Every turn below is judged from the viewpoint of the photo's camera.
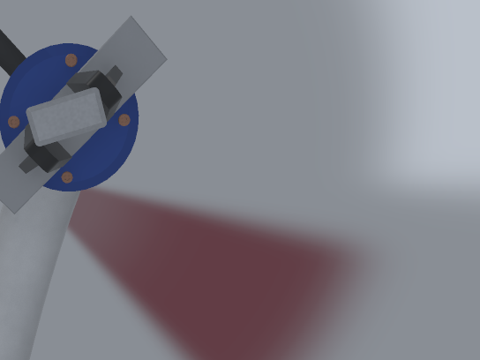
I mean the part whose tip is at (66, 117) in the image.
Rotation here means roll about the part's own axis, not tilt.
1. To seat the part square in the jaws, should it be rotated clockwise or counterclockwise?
counterclockwise
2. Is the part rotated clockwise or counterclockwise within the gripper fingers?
clockwise
